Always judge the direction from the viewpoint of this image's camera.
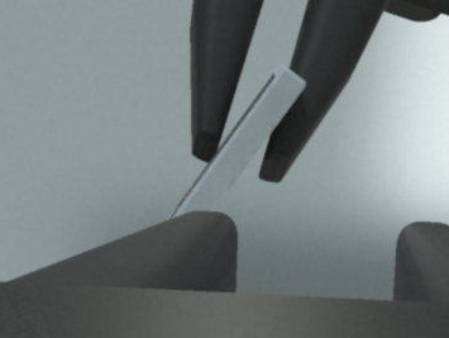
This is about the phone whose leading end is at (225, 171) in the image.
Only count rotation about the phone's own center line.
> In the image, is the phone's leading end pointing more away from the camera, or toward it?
Toward
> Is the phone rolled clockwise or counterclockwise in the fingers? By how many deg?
19° clockwise
